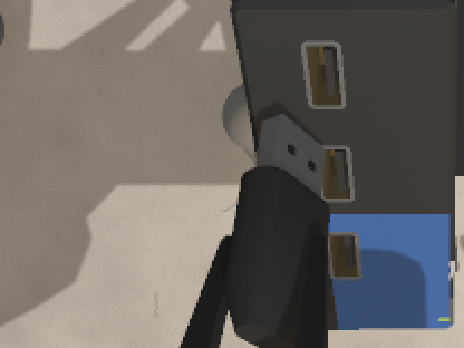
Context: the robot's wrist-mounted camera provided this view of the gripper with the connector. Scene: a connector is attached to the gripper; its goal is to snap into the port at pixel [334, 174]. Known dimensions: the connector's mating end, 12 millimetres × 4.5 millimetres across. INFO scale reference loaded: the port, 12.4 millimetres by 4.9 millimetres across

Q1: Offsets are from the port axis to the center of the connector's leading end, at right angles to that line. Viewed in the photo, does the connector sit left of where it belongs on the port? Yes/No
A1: Yes

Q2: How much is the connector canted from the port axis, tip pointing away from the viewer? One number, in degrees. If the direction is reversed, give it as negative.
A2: -11.3

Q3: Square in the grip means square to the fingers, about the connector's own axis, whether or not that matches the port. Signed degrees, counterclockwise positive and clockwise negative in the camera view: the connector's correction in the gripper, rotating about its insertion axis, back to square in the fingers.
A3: -31.6°

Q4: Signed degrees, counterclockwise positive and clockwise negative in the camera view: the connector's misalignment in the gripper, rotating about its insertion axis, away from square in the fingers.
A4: 31.6°

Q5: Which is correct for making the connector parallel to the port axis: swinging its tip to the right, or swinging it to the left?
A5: Right

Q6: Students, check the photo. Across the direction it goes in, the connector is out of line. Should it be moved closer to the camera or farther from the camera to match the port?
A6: Farther

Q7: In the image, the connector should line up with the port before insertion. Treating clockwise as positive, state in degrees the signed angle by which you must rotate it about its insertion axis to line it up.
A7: +31.6°
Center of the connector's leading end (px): (294, 135)
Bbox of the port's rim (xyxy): [318, 148, 350, 198]
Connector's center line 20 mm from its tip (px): (282, 235)
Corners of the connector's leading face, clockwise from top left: (261, 120), (282, 111), (326, 148), (306, 157)
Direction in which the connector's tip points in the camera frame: [-0.01, -0.79, 0.61]
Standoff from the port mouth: 3.3 mm
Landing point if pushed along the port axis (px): (297, 122)
